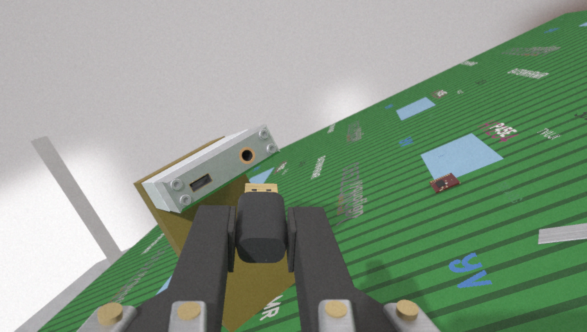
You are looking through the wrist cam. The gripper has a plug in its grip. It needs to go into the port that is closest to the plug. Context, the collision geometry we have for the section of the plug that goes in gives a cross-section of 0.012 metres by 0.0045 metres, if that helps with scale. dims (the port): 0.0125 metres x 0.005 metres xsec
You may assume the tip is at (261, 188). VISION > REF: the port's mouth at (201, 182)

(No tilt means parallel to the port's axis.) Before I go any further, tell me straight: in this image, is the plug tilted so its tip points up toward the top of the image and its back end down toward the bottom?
Yes
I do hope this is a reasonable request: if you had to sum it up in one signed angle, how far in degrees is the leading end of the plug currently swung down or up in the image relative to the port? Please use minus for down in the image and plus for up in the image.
+27°
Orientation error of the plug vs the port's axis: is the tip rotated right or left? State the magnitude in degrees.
right, 20°
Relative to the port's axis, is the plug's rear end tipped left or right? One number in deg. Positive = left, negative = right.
20
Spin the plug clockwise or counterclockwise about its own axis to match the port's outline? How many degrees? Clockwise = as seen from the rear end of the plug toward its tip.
counterclockwise, 27°
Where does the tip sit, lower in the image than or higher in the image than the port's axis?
lower
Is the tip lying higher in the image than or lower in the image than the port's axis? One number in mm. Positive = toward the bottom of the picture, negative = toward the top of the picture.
3.3
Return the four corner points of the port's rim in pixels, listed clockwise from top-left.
(189, 184), (208, 173), (212, 180), (193, 192)
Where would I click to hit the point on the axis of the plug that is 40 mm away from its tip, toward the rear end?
(261, 250)
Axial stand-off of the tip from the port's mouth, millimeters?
Hard to tell when looking along the axis: probably 62 to 86 mm. A side view would settle it.
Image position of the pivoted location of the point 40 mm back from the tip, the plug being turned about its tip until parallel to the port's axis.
(314, 188)
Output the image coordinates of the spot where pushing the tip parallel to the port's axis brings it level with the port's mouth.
(204, 188)
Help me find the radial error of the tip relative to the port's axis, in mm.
3.8 mm
